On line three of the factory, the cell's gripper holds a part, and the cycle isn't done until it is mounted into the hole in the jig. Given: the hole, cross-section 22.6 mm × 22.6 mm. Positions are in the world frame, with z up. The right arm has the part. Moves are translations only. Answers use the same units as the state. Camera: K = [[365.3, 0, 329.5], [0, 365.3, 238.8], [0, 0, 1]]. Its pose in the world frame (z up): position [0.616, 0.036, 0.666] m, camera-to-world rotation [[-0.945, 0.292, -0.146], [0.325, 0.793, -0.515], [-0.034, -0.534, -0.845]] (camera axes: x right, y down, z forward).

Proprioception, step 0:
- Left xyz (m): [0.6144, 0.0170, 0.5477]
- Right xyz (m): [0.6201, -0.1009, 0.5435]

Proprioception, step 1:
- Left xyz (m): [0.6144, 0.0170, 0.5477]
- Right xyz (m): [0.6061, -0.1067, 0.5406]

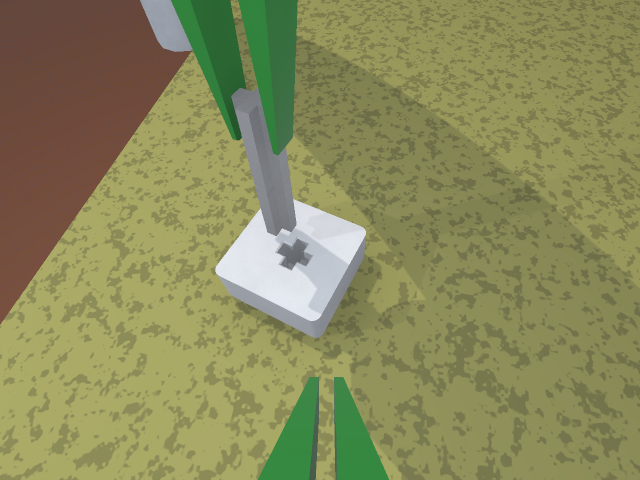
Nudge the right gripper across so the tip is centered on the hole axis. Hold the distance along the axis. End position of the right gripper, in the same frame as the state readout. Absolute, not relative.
[0.6029, -0.0903, 0.5406]

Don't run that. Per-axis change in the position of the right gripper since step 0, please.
[-0.0140, -0.0058, -0.0029]
